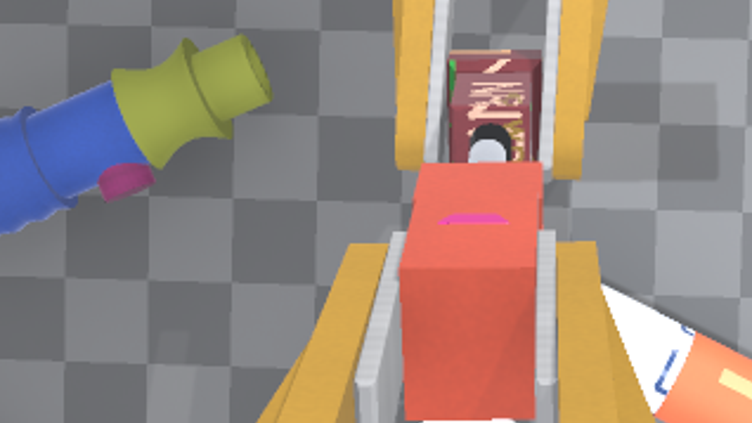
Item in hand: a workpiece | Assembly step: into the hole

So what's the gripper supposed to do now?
It's lined up and straight, so guide it straight in.
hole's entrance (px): [491, 167]
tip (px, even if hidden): [488, 179]
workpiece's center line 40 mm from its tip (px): [473, 305]
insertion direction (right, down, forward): [0.01, -0.36, 0.93]
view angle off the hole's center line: 18°
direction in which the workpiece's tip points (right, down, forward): [0.01, -0.36, 0.93]
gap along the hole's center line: 5 mm
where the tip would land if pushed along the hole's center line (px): [489, 166]
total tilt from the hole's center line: 0°
